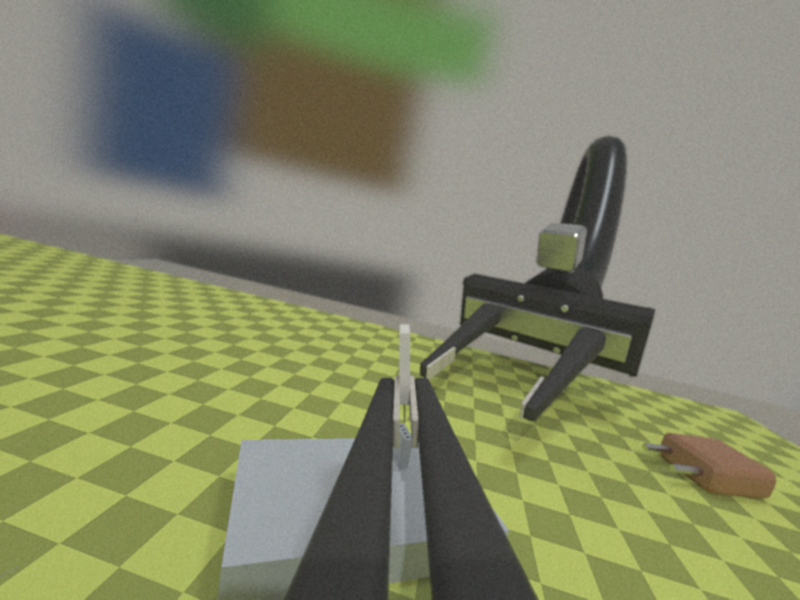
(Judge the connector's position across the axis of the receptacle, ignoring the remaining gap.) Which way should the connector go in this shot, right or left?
It should go right.
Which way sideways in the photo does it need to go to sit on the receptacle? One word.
right
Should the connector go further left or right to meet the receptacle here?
right
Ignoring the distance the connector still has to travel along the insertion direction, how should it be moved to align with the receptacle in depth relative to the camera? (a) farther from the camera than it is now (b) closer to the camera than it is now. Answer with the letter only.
a
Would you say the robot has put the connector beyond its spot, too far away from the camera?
No
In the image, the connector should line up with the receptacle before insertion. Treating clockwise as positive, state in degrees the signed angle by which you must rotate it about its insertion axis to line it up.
-18.8°
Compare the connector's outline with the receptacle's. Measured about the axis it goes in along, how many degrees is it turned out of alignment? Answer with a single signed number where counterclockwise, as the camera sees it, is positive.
-18.8 degrees
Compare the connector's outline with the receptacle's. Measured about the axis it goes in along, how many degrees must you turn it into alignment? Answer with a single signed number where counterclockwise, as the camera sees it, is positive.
+18.8 degrees
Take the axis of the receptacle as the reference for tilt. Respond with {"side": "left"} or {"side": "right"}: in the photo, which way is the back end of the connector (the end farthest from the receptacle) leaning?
{"side": "left"}
